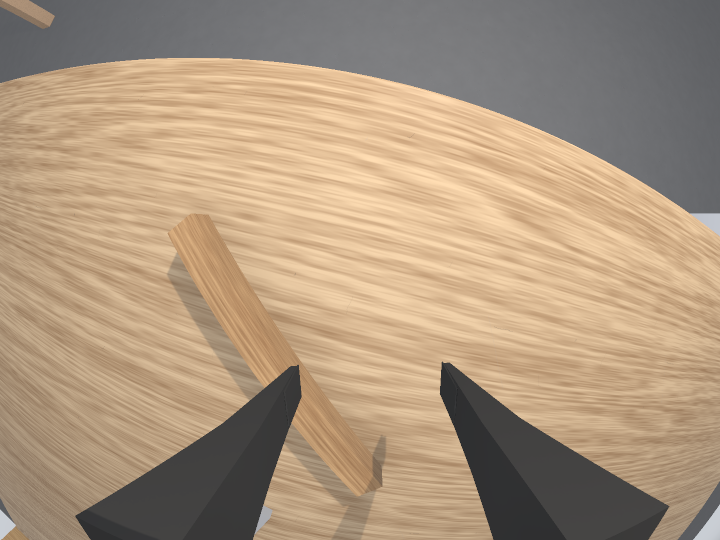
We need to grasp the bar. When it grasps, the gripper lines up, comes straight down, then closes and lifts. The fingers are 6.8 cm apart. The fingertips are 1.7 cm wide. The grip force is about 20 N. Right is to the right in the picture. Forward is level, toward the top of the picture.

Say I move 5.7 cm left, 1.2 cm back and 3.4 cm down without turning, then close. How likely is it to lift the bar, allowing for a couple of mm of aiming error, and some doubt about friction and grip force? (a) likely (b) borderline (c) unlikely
b
